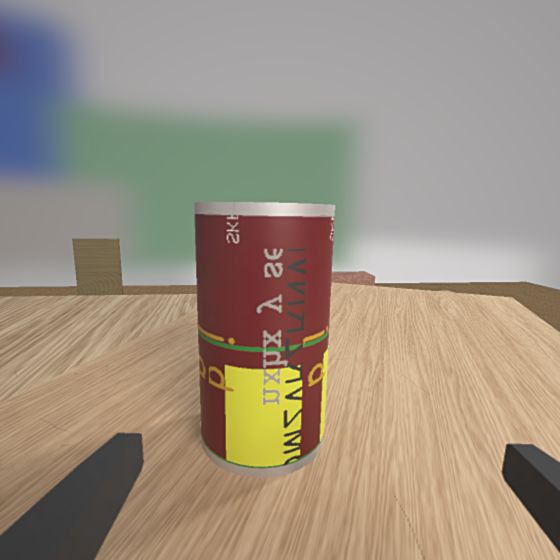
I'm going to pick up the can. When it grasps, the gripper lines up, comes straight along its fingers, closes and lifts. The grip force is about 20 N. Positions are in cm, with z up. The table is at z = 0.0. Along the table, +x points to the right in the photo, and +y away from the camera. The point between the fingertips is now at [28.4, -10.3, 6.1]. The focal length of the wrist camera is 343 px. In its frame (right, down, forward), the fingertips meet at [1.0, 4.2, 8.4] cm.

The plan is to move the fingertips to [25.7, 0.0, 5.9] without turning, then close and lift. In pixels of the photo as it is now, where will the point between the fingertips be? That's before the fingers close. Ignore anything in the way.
[248, 324]

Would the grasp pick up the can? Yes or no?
Yes
